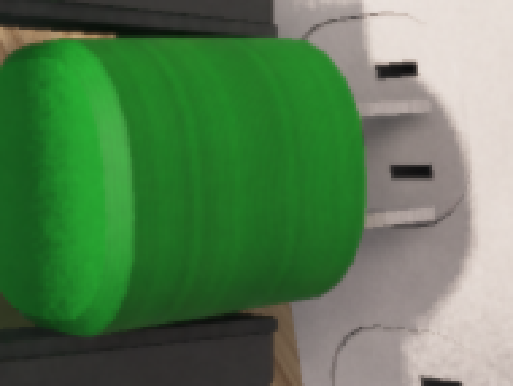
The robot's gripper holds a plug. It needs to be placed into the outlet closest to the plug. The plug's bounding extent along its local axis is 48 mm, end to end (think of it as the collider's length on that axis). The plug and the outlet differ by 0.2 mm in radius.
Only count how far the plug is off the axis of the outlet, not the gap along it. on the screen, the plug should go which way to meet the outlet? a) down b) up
b
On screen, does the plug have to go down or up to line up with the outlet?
Up
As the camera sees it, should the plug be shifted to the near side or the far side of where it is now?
the far side
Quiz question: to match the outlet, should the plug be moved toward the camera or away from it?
Away from it
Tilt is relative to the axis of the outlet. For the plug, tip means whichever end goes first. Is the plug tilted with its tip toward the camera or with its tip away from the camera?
It's tilted 5° with its tip toward the camera.
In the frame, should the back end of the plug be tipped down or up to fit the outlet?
down
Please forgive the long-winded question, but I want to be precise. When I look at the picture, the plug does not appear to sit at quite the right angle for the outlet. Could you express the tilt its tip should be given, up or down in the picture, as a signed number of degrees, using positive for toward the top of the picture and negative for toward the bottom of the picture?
+9°
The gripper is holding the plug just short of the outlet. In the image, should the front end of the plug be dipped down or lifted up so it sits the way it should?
up
